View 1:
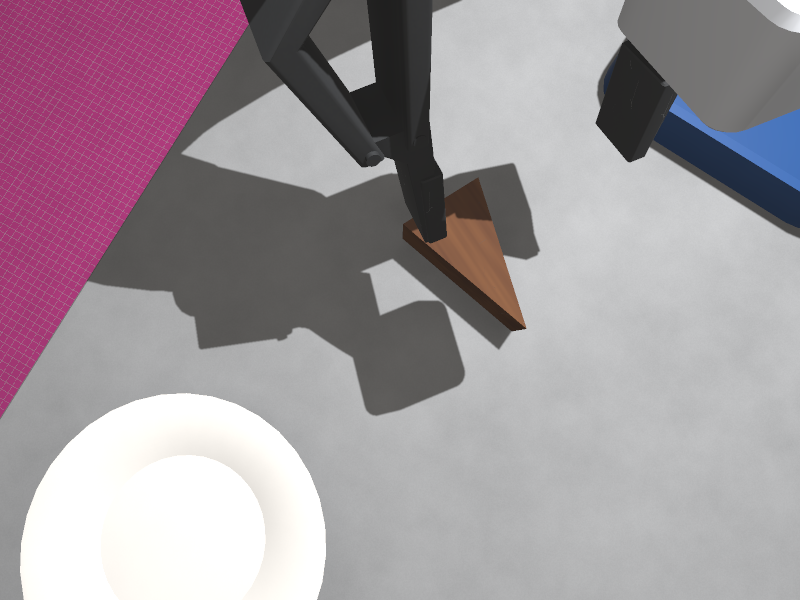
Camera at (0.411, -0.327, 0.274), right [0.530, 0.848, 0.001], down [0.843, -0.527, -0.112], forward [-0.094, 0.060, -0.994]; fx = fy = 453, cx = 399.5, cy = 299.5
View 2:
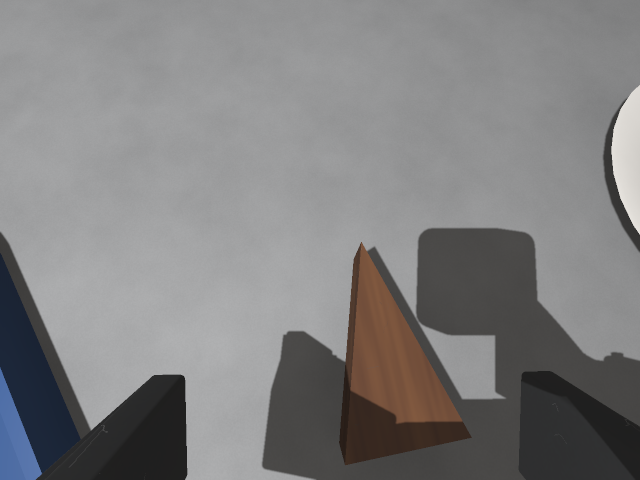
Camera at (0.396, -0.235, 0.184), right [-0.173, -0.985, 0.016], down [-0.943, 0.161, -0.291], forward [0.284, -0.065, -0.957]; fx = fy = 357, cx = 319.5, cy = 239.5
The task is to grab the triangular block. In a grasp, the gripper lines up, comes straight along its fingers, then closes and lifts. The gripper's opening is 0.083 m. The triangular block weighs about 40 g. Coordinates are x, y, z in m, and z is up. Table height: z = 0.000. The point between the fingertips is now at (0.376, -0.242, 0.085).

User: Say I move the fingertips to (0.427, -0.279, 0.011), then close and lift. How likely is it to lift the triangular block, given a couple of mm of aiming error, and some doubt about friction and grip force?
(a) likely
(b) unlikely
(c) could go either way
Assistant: a

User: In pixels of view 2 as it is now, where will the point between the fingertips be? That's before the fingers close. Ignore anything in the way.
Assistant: (390, 268)

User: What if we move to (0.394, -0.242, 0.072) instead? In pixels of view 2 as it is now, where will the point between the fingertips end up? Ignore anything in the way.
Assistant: (338, 352)

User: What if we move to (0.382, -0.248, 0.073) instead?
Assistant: (368, 389)

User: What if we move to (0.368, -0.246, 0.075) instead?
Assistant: (371, 445)
